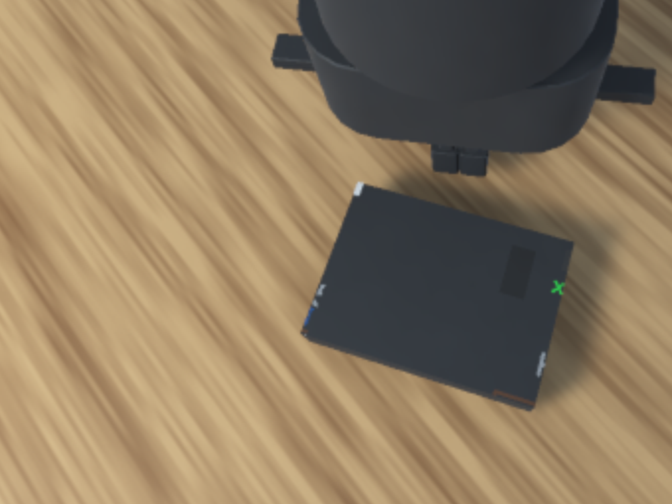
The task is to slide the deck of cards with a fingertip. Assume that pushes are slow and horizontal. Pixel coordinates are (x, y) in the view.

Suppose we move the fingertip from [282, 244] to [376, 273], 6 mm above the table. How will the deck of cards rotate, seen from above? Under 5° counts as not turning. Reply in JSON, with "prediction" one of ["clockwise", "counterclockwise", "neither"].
{"prediction": "neither"}
